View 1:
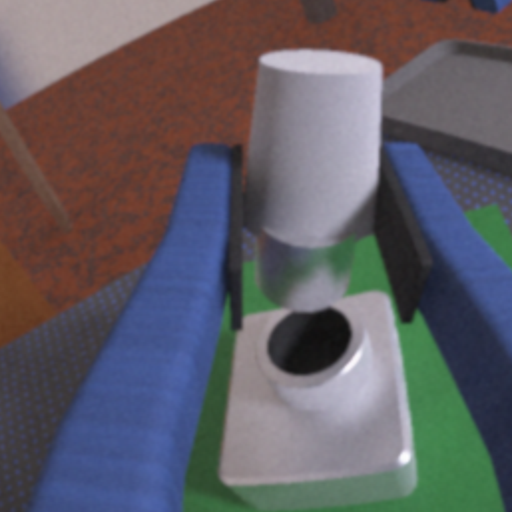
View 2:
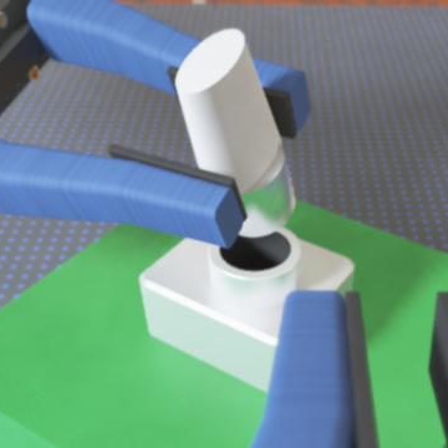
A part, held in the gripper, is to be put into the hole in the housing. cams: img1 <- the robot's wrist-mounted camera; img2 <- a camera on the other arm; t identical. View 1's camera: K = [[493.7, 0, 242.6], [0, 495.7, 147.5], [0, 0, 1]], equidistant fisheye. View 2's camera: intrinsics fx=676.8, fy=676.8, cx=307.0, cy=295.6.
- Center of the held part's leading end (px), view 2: [257, 207]
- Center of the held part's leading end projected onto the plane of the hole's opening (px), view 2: [259, 257]
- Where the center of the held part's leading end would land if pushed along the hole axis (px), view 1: [320, 325]
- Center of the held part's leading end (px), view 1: [301, 278]

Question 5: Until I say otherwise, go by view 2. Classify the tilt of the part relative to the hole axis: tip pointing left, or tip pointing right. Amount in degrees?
10° right

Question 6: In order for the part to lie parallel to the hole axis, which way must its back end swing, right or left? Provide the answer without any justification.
Right
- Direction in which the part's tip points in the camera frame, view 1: [0.00, 0.86, 0.51]
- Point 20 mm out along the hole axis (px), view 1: [288, 291]
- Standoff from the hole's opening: 19.8 mm

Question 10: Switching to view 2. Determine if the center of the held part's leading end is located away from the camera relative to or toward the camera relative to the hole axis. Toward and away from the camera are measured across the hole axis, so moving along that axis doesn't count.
Toward

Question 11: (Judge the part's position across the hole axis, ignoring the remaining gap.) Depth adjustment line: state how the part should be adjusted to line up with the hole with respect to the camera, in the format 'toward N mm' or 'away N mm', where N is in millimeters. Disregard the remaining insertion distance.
away 5.0 mm
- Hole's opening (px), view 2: [255, 248]
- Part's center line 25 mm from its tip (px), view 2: [239, 150]
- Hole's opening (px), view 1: [308, 338]
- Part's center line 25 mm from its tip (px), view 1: [310, 196]
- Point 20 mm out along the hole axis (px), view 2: [253, 197]

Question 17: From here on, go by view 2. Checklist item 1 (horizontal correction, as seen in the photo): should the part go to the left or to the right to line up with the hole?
Left

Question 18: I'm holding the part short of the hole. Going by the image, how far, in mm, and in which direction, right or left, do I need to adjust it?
1.2 mm, left

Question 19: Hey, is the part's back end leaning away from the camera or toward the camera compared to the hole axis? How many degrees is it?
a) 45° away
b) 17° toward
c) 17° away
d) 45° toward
b

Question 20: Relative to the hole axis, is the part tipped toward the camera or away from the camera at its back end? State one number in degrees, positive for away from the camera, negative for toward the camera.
-17

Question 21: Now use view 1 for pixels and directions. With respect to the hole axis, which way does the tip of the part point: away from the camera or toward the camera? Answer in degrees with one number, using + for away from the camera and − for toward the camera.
5

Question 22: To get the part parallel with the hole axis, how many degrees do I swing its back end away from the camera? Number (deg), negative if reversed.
5
